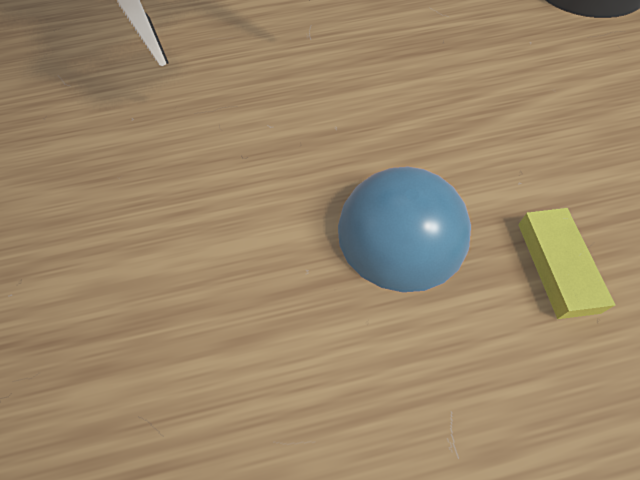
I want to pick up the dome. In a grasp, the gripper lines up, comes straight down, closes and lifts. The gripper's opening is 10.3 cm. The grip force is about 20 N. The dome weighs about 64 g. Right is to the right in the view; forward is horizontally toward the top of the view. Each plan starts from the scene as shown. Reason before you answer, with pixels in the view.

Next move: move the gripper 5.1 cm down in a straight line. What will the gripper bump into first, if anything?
Path of the gripper's tip: (240, 28) to (254, 91)
Height above the table: 4.5 cm to -0.6 cm
After 4.6 cm, a finger hits the table at (187, 115).
Answer: The table

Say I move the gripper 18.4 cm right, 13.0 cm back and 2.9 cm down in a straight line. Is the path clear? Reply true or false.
Path of the gripper's tip: (240, 28) to (571, 217)
Height above the table: 4.5 cm to 1.5 cm
After 14.3 cm, a finger hits the dome at (365, 185).
Answer: false

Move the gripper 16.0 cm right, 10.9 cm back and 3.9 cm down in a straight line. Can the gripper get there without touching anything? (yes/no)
Path of the gripper's tip: (240, 28) to (509, 197)
Height above the table: 4.5 cm to 0.6 cm
After 13.9 cm, a finger hits the dome at (357, 187).
Answer: no
